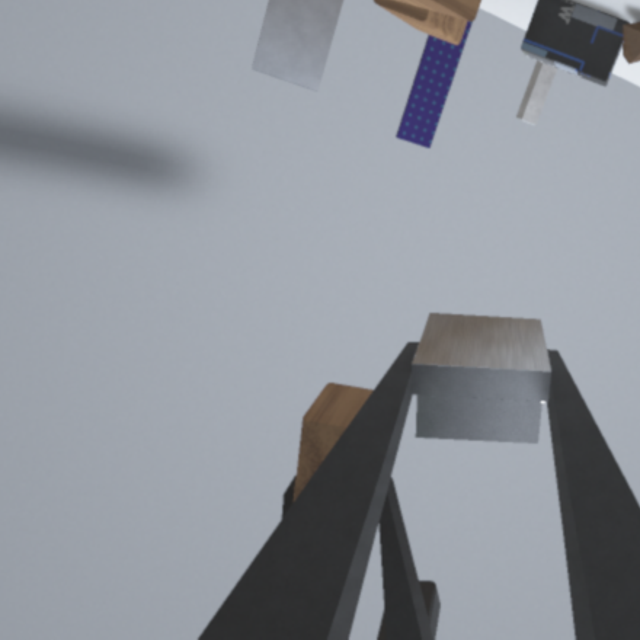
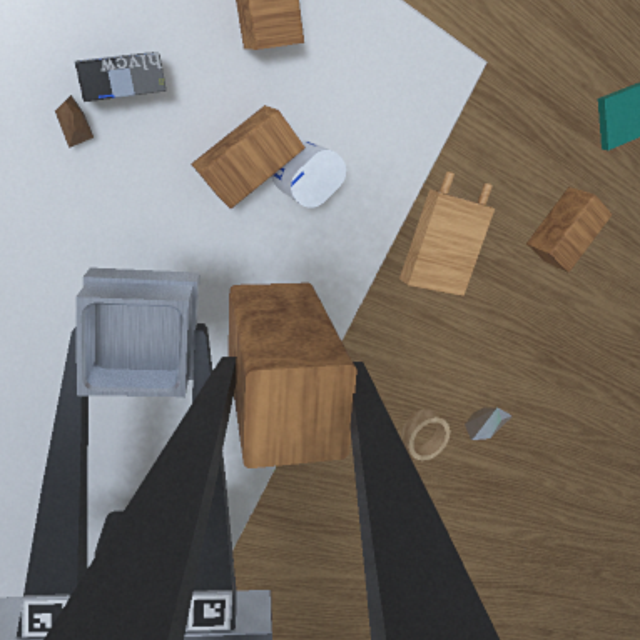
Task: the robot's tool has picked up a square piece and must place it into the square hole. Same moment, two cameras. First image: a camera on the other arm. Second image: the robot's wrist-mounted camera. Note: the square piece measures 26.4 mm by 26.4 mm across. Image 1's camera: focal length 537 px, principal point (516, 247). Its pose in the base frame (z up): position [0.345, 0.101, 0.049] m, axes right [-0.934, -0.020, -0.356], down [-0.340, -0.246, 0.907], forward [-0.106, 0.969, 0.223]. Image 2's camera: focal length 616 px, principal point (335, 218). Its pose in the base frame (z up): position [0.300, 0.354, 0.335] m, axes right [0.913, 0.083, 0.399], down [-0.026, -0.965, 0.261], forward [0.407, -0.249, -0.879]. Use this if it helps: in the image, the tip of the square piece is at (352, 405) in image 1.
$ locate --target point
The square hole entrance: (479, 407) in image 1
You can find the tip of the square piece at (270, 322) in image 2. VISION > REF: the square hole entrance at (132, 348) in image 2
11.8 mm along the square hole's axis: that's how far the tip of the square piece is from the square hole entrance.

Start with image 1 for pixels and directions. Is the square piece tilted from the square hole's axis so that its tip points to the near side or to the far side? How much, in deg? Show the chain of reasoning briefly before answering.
Tip at (352, 405)
10 mm back along its center line: (349, 430)
If it were straight, that would be at (352, 430)
The difference has a component of 0.0 px to the near side
At about 1.66 px/mm, that's 0.0 / 1.66 = 0.0 mm
Its tail end leans asin(0.0 / 10) = 0° that way
Answer: 0 deg
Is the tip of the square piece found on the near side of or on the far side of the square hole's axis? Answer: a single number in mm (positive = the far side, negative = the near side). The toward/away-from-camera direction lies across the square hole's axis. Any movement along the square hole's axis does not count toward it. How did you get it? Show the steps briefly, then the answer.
Image 1: tip at (352, 405), square hole at (479, 407)
Image 2: tip at (270, 322), square hole at (132, 348)
Let g be the gap along the axis, d the offset away from image 1's camera, and s the offset to the right in image 1
s ≈ -41.9 mm
In image 1 it looks 1.6 mm out along the axis: 0.86 g - 0.51 d - 0.07 s = 1.6
In image 2 it looks -21.2 mm out along the axis: 0.48 g - 0.86 d + 0.18 s = -21.2
Solving: g = 11.8 mm, d = 22.4 mm
Answer: +22.4
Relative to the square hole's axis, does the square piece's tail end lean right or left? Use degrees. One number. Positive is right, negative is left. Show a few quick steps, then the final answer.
Tip at (352, 405)
10 mm back along its center line: (349, 430)
If it were straight, that would be at (352, 430)
The difference has a component of 3.3 px left
At about 2.91 px/mm, that's 3.3 / 2.91 = 1.1 mm
Its tail end leans asin(1.1 / 10) = 6° that way, so its tip points right
Answer: -6
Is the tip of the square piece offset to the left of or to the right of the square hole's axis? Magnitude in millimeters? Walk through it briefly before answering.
Tip at (352, 405), square hole at (479, 407)
Gap along the axis ≈ 11.8 mm
Pushed straight in, it lands at (352, 375)
Its miss has a component of 127.6 px left
Scale that way ≈ 3.05 px/mm
Offset = 127.6 / 3.05 = 41.8 mm
Answer: 41.8 mm left
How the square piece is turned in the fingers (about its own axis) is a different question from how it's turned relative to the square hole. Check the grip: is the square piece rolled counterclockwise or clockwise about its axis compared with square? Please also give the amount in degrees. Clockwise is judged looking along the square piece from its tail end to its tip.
0 deg
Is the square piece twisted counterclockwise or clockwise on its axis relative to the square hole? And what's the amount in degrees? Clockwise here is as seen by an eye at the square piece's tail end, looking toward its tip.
2 deg counterclockwise
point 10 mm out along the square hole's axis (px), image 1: (477, 435)
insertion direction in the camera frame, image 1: [0.08, -0.97, -0.24]
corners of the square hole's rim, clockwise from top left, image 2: (84, 305), (179, 308), (177, 390), (85, 388)
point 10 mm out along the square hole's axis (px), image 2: (126, 363)
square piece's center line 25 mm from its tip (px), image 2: (282, 361)
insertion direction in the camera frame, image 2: [-0.12, -0.26, 0.96]
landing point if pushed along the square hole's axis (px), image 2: (269, 307)
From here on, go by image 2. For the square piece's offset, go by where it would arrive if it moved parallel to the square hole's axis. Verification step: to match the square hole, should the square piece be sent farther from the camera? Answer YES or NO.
YES
